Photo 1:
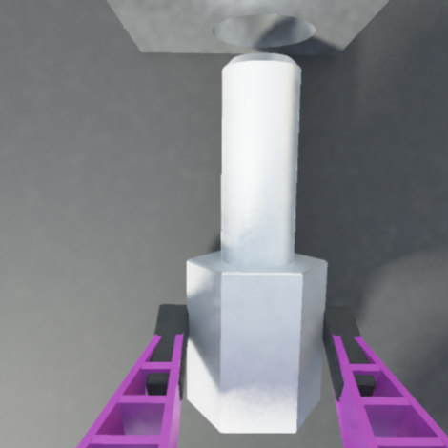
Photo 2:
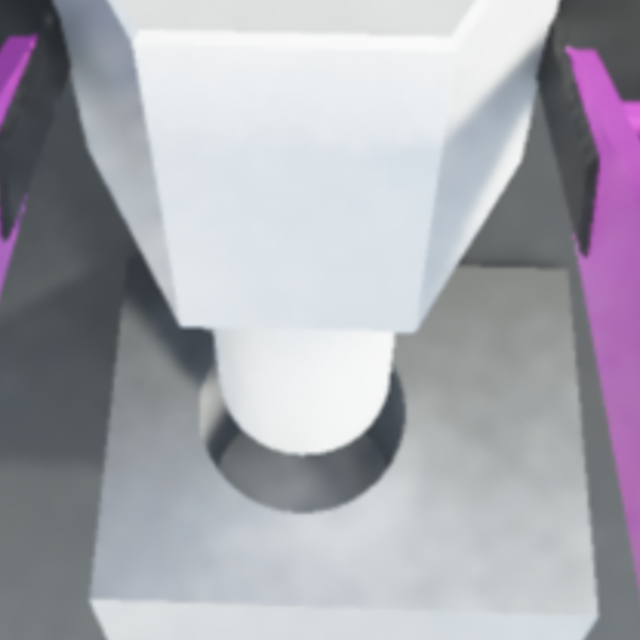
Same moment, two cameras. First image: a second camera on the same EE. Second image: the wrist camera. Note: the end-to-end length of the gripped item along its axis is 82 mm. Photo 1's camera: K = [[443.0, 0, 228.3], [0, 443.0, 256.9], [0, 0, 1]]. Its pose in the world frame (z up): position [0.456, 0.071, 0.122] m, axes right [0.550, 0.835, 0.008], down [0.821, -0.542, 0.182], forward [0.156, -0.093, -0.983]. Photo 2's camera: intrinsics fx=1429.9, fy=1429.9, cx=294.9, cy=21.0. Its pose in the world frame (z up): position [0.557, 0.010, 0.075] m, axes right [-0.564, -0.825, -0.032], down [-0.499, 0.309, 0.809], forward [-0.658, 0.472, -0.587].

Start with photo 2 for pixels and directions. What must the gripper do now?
It's lined up and straight, so push it straight in.
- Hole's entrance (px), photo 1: (263, 32)
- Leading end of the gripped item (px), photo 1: (261, 61)
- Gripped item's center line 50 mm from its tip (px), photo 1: (256, 279)
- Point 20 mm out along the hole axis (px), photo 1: (261, 127)
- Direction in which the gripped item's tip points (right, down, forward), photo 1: [0.01, -0.98, -0.18]
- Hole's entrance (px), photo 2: (302, 409)
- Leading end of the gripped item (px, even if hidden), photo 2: (303, 377)
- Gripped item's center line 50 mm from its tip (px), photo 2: (303, 126)
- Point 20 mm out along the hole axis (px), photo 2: (302, 333)
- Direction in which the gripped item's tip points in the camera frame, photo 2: [0.01, 0.59, 0.81]
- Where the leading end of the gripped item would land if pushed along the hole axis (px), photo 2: (303, 397)
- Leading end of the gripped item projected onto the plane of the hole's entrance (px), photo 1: (262, 34)

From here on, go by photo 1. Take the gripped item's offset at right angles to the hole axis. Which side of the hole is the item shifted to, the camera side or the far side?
The far side, 1 mm.

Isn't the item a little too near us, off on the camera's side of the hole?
No
